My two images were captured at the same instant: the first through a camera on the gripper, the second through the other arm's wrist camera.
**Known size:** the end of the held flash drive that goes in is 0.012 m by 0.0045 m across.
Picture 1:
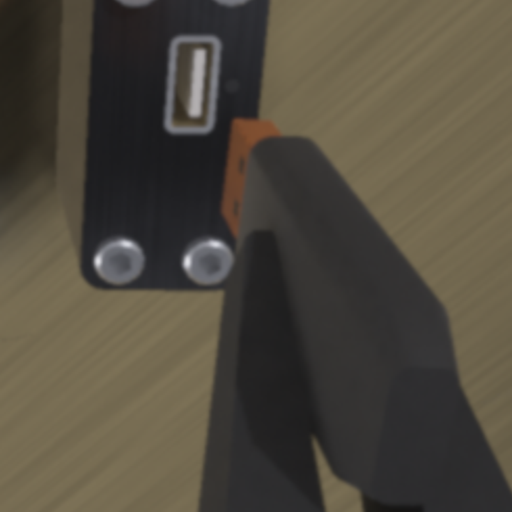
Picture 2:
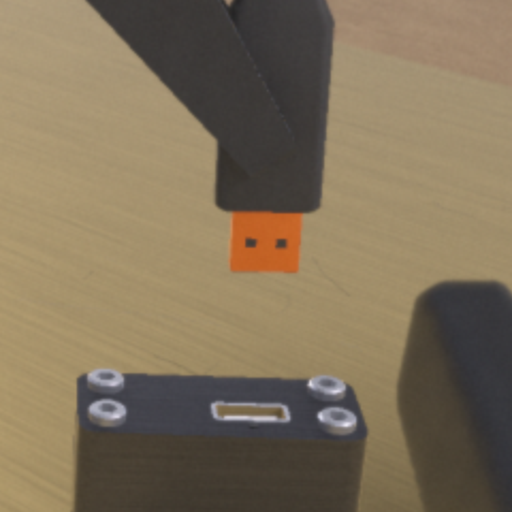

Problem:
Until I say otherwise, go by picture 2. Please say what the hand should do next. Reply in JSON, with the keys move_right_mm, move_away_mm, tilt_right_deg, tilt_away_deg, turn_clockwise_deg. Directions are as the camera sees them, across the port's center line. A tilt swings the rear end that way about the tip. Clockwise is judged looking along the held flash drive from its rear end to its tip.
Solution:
{"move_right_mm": 0.1, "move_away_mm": 0.0, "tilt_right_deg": 2, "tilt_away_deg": 0, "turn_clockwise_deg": -1}
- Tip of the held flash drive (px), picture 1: (246, 166)
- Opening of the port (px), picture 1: (192, 85)
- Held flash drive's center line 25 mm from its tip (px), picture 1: (311, 271)
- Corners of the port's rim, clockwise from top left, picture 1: (177, 41), (214, 41), (207, 127), (170, 127)
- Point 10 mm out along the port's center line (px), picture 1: (208, 109)
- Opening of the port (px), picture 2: (250, 412)
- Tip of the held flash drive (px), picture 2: (263, 267)
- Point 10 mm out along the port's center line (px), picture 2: (254, 364)
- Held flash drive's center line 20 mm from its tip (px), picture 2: (269, 162)
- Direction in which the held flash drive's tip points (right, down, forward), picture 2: [0.02, 0.91, 0.41]
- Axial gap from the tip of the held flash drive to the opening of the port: 29 mm
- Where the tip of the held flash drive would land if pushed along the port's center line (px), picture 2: (250, 412)
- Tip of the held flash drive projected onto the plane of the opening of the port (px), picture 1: (192, 85)
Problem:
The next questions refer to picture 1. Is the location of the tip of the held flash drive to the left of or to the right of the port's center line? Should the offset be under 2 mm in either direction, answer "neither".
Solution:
neither
